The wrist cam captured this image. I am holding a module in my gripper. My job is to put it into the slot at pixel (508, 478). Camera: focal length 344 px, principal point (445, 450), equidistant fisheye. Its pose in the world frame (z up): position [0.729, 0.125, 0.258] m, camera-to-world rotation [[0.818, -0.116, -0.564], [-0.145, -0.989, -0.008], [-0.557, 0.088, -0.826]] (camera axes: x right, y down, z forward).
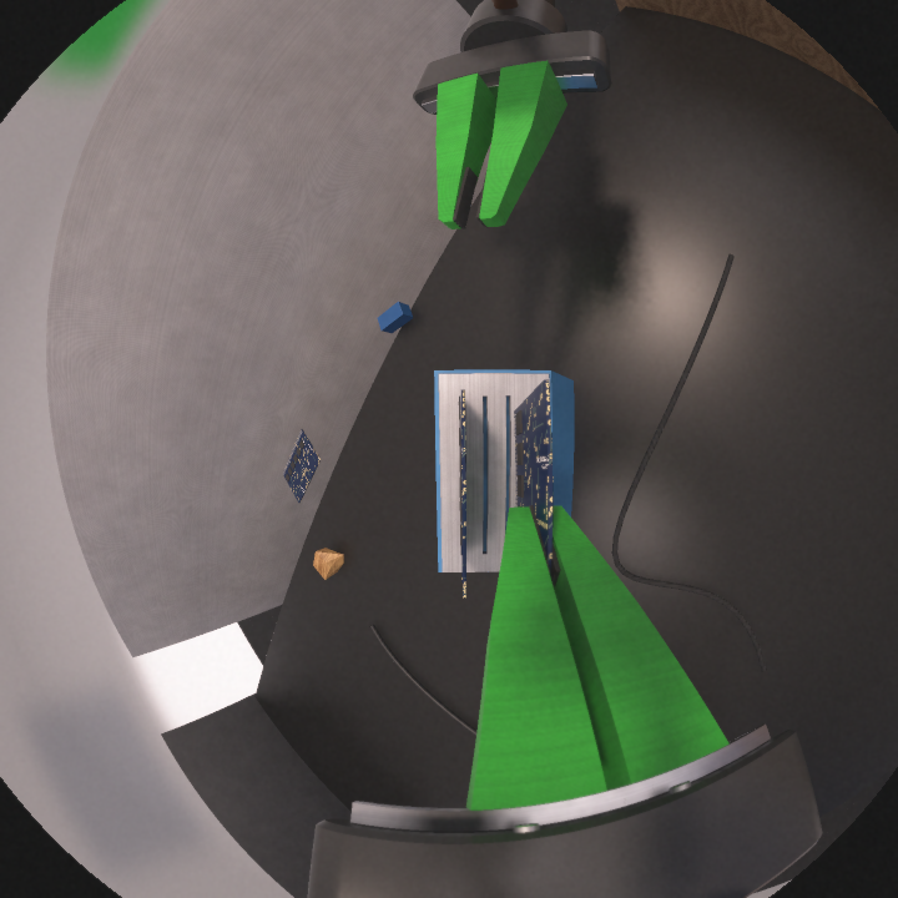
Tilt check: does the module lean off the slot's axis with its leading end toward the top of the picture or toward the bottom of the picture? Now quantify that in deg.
Down, 9.3°
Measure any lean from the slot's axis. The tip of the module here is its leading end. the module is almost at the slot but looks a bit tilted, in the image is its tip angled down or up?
its tip is angled down.
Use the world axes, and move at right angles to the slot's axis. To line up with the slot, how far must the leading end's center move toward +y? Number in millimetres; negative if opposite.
8
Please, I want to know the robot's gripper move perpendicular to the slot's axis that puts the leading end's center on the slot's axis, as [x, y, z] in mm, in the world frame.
[1.7, 8.0, -0.2]
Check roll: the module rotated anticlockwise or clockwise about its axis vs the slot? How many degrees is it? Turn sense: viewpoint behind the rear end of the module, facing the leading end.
0.0°
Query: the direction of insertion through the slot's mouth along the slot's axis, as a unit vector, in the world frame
[-0.52, 0.08, -0.85]
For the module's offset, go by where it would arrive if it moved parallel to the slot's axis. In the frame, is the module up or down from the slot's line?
It's down from the line in the frame.
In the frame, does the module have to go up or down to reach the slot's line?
It has to go up in the frame.
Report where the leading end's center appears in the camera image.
(517, 507)
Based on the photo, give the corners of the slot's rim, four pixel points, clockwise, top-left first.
(506, 398), (510, 398), (508, 551), (504, 551)
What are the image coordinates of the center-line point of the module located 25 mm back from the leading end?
(528, 513)
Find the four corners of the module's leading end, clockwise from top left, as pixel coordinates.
(514, 416), (517, 416), (517, 593), (514, 594)
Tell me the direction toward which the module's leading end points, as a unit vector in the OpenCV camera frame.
[0.03, 0.07, 1.00]
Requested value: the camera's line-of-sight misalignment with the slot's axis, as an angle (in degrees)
13.2°
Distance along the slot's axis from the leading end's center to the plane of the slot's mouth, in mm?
Unclear from nearly end-on: roughly 30 to 51 mm. A side view would settle it.
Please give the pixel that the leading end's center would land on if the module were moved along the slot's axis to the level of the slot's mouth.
(507, 492)
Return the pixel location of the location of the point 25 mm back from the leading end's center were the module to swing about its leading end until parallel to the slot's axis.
(527, 522)
